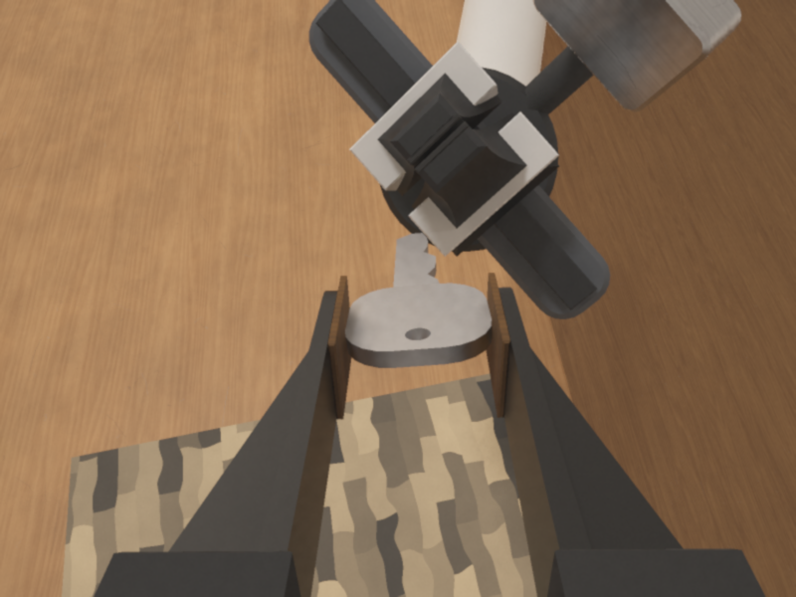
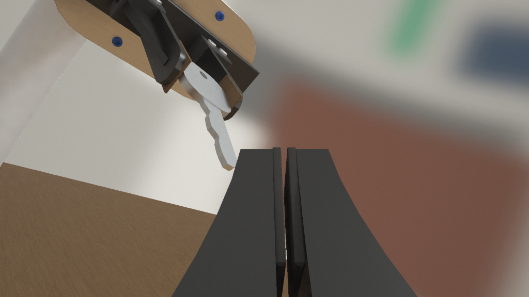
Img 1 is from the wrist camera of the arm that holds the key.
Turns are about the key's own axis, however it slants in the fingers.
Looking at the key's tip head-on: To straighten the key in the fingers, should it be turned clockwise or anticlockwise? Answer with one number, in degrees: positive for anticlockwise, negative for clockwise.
4

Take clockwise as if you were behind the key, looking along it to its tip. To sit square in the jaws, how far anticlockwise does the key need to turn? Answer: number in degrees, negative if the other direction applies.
-4

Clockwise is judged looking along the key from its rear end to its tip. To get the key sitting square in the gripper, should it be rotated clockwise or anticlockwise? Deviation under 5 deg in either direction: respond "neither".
neither
